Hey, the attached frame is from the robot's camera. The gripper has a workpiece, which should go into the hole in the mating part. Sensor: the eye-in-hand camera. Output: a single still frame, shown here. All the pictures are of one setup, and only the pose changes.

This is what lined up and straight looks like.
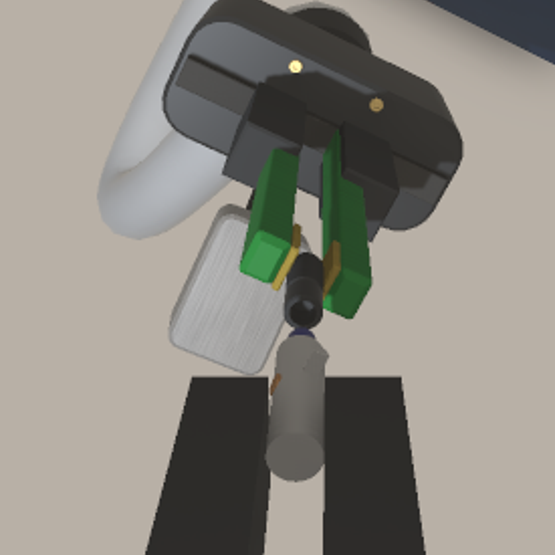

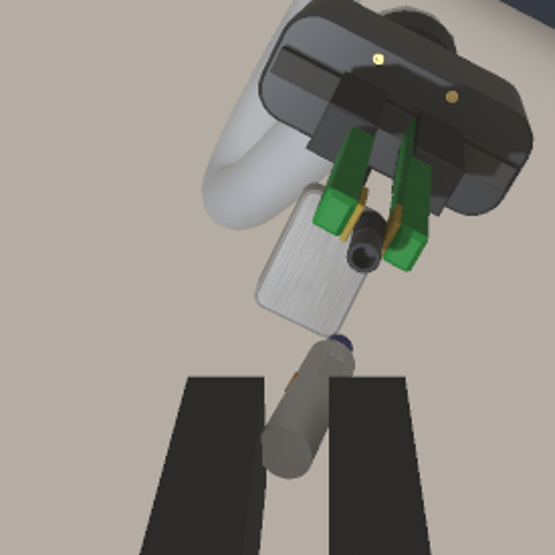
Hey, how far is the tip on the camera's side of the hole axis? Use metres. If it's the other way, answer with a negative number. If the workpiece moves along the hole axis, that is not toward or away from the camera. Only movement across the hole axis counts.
-0.001

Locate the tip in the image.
[339, 346]

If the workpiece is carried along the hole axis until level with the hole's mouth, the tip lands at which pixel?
[359, 259]

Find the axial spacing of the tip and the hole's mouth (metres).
0.044 m

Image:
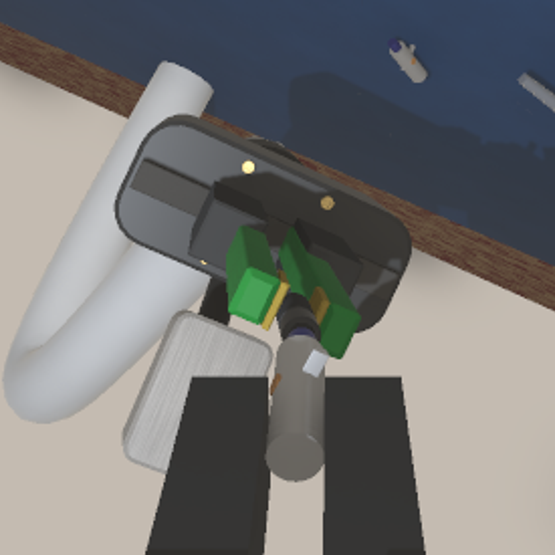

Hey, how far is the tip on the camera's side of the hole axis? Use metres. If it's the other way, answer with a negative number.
+0.003

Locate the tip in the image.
[301, 339]

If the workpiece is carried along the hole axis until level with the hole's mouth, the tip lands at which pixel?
[297, 325]

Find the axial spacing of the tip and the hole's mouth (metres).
0.011 m

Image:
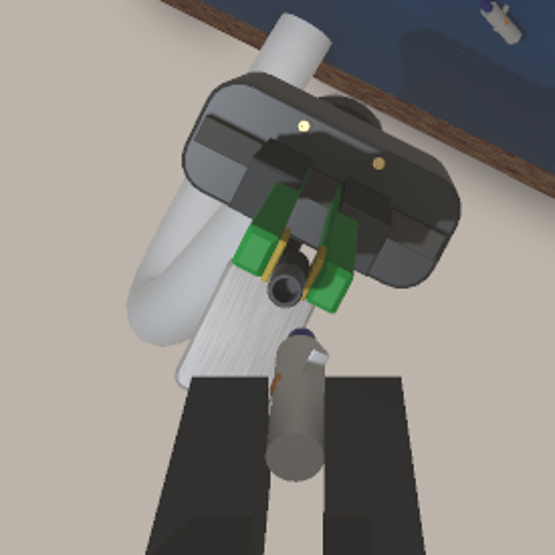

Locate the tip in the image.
[301, 339]

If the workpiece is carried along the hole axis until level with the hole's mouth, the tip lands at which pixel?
[311, 296]

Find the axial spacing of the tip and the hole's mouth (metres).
0.030 m

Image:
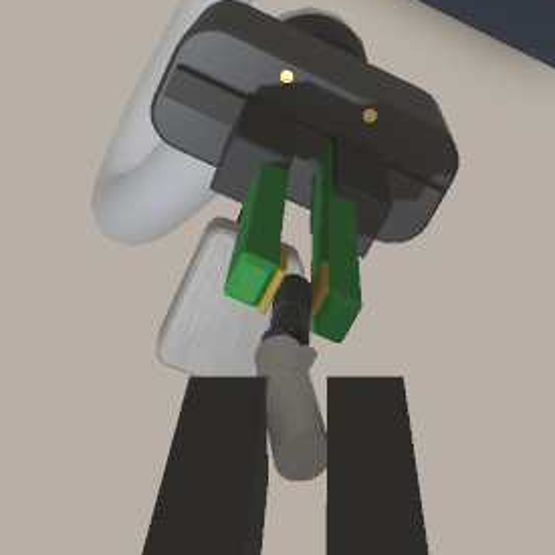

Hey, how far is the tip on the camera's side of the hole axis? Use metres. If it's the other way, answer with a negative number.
+0.002

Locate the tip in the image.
[274, 339]

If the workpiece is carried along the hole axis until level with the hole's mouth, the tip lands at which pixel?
[275, 332]

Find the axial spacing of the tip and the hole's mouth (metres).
0.003 m

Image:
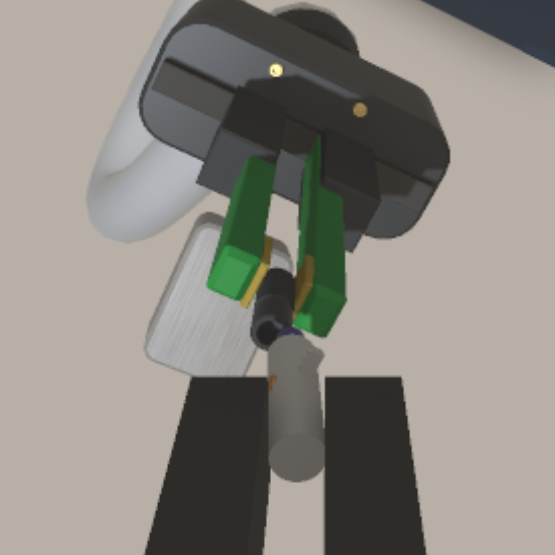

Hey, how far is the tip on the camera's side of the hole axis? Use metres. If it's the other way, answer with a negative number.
0.000

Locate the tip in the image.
[290, 338]

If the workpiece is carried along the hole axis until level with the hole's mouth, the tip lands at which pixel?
[290, 337]

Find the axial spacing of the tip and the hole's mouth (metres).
0.001 m

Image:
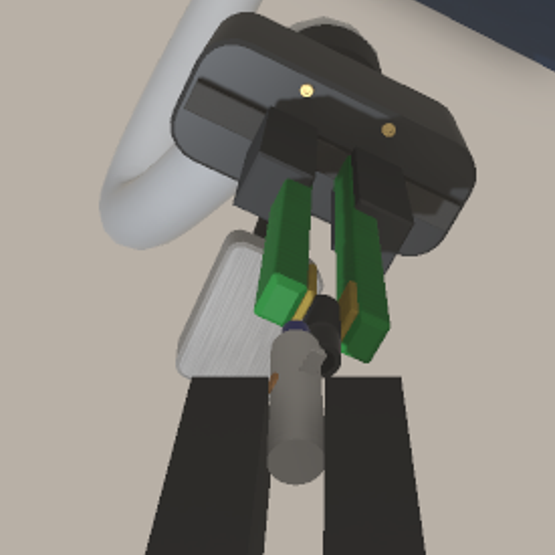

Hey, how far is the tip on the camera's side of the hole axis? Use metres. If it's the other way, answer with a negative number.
+0.009

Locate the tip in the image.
[295, 331]

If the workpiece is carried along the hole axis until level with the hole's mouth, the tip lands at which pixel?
[295, 323]

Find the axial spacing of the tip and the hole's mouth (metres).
0.003 m

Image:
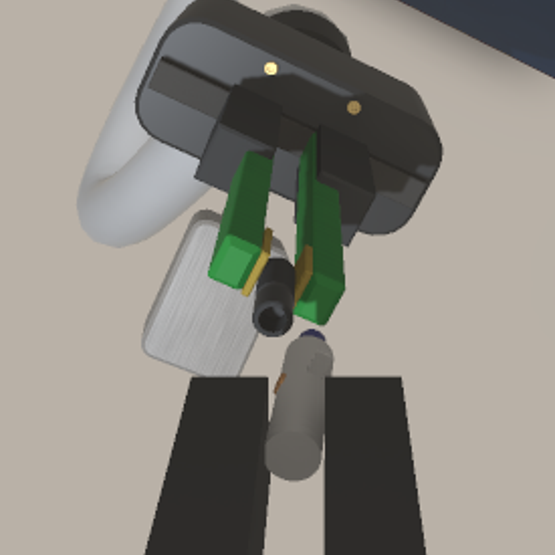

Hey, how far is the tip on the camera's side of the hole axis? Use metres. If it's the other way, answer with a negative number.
-0.002

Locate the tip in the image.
[312, 341]

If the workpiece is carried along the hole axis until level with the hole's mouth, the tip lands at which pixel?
[312, 329]

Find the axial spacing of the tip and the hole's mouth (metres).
0.005 m
